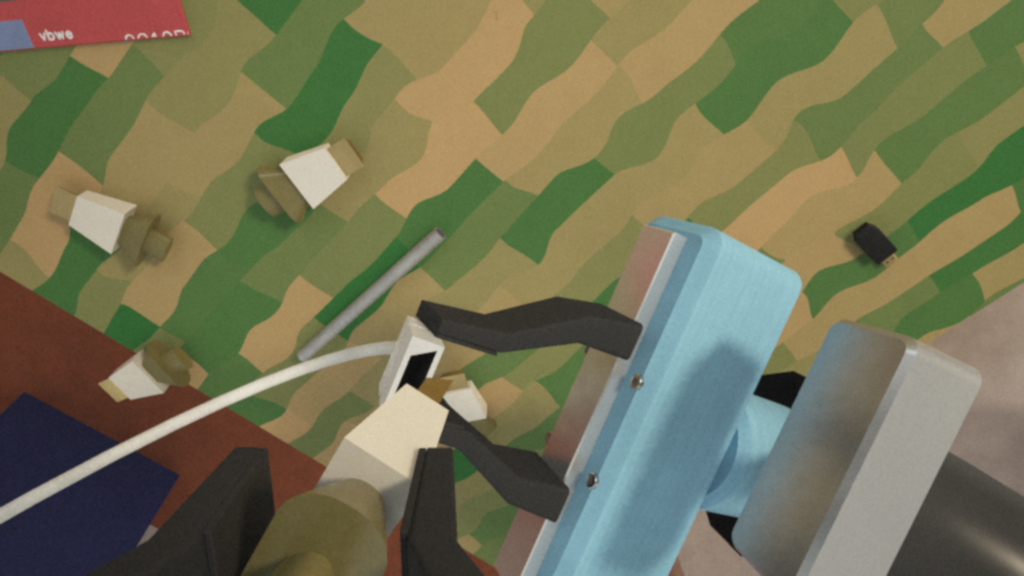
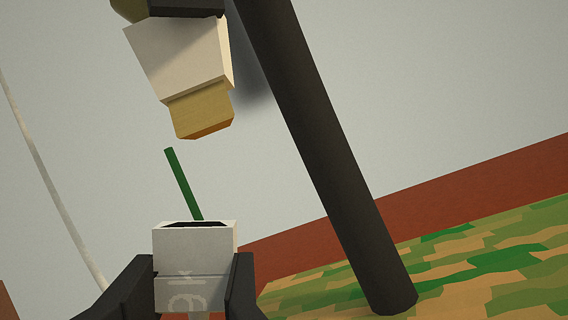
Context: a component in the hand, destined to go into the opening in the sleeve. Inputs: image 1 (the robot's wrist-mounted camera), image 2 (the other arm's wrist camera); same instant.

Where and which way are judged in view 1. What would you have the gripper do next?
Tilt the component's tail end 26° right and 5° closer to the camera, pivoting on its tip. Turn it 7° counterclockwise, as seen from its tail end. Move the component 1.8 mm left and 4.0 mm farther from the camera. Then slide it straight in.
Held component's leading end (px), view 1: (425, 402)
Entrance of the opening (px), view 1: (412, 381)
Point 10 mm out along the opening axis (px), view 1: (415, 395)
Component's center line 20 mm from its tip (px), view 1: (387, 459)
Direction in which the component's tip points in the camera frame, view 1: [0.20, -0.33, 0.92]
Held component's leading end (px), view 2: (209, 130)
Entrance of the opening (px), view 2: (196, 224)
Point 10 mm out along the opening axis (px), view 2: (195, 188)
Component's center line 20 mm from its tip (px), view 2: (191, 70)
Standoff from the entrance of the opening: 26.2 mm
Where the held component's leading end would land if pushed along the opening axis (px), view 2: (212, 223)
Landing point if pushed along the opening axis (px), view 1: (416, 364)
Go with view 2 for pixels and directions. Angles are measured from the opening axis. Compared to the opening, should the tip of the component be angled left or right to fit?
Left.
